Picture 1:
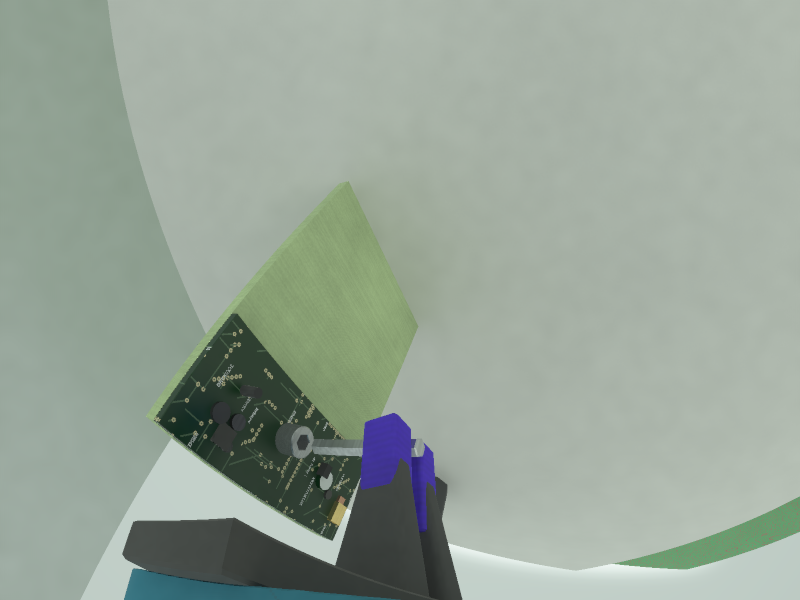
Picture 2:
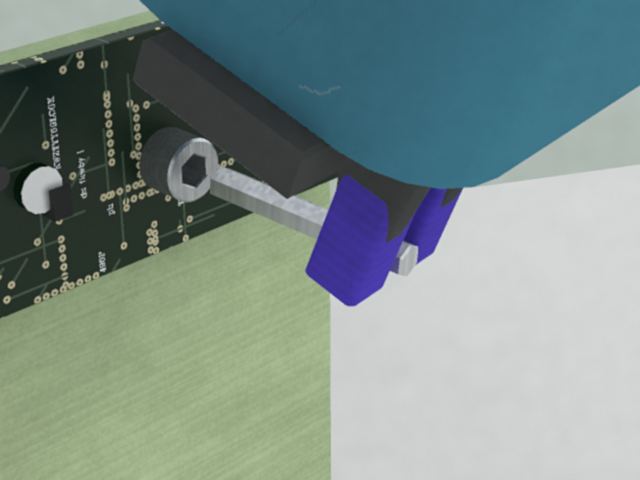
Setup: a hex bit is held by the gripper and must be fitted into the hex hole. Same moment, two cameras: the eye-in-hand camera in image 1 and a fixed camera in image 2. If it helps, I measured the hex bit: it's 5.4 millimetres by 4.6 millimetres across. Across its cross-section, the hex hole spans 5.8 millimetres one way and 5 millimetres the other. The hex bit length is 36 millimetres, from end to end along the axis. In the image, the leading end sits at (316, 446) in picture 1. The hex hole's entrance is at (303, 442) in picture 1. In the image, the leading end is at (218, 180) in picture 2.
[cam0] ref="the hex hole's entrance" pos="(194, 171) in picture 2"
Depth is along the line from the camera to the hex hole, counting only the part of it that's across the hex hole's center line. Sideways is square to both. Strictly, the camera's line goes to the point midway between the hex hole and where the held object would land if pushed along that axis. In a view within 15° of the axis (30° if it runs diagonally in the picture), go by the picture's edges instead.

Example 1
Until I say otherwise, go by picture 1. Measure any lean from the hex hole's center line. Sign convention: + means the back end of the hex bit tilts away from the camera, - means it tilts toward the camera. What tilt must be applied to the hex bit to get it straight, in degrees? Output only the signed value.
+6
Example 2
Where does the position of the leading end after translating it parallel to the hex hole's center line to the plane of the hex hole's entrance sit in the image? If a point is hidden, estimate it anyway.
(303, 443)
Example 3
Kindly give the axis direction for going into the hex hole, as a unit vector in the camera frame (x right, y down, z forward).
[-0.87, 0.05, 0.49]
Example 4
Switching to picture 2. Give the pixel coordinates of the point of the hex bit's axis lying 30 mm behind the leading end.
(374, 246)
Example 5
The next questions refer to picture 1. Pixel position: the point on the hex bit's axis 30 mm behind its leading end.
(399, 448)
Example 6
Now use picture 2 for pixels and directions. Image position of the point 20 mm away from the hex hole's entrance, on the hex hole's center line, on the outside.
(281, 207)
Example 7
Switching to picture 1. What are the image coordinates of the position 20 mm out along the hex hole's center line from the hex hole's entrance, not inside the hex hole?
(354, 454)
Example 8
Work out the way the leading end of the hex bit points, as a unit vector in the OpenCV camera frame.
[-0.84, 0.21, 0.50]
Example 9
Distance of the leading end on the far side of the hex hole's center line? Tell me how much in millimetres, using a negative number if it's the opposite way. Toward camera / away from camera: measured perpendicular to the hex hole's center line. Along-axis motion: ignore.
0
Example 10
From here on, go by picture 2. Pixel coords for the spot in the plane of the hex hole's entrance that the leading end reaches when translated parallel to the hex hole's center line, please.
(194, 170)
